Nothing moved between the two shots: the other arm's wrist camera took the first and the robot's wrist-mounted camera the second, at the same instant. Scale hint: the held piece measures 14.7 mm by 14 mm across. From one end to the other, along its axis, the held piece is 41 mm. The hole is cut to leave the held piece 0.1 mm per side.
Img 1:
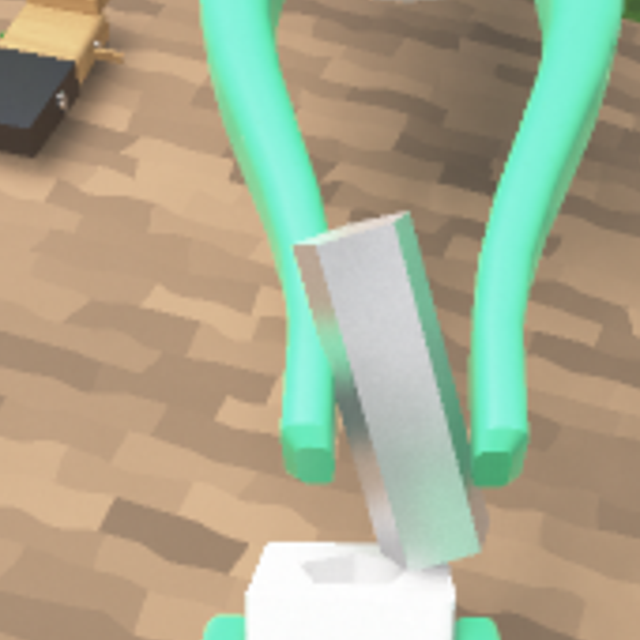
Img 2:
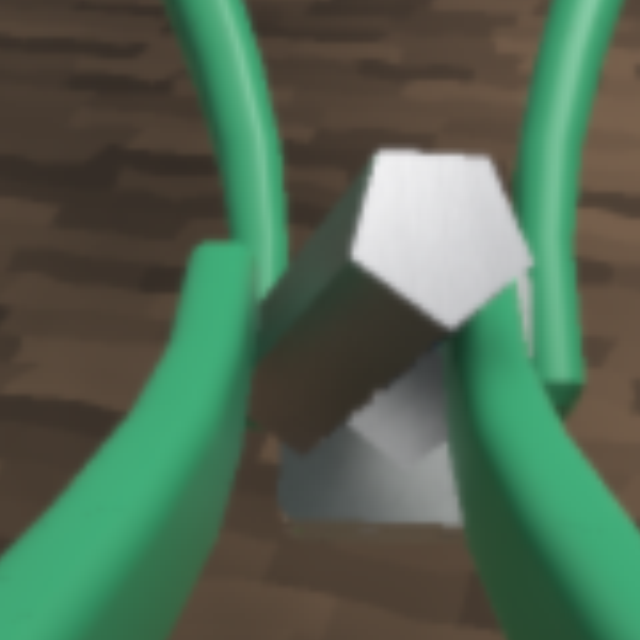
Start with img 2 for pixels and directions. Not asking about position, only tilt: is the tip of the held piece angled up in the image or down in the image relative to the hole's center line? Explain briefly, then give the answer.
Tip at (298, 377)
30 mm back along its center line: (395, 277)
If it were straight, that would be at (291, 309)
The difference has a component of 35.4 px up in the image
At about 12.2 px/mm, that's 35.4 / 12.2 = 2.9 mm
Its rear end leans asin(2.9 / 30) = 6° that way, so its tip points down in the image
=> Down
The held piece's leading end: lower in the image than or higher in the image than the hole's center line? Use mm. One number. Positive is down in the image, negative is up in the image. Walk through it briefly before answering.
Tip at (298, 377), hole at (407, 388)
Gap along the axis ≈ 3.6 mm
Pushed straight in, it lands at (299, 383)
Its miss has a component of 4.9 px up in the image
Scale that way ≈ 10.17 px/mm
Offset = 4.9 / 10.17 = 0.5 mm
=> -0.5
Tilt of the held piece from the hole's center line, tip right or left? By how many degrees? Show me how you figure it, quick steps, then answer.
Tip at (298, 377)
30 mm back along its center line: (395, 277)
If it were straight, that would be at (291, 309)
The difference has a component of 104.2 px right
At about 12.33 px/mm, that's 104.2 / 12.33 = 8.5 mm
Its rear end leans asin(8.5 / 30) = 16° that way, so its tip points left
=> Left, 16°
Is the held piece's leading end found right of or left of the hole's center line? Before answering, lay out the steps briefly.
Tip at (298, 377), hole at (407, 388)
Gap along the axis ≈ 3.6 mm
Pushed straight in, it lands at (299, 383)
Its miss has a component of 108.2 px left
Scale that way ≈ 10.04 px/mm
Offset = 108.2 / 10.04 = 10.8 mm
=> Left
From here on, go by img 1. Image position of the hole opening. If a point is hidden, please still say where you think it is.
(353, 569)
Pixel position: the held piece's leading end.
(438, 544)
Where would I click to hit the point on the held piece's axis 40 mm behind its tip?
(353, 238)
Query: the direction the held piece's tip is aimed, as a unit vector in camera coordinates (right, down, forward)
[0.27, 0.92, 0.27]
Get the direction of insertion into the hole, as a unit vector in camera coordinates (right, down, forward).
[-0.01, 0.98, 0.19]
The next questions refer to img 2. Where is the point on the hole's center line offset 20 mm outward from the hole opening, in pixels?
(417, 348)
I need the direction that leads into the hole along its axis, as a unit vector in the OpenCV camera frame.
[0.00, 0.40, 0.92]
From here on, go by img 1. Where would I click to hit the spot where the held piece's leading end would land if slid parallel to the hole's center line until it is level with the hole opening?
(437, 571)
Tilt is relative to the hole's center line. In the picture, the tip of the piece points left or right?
right
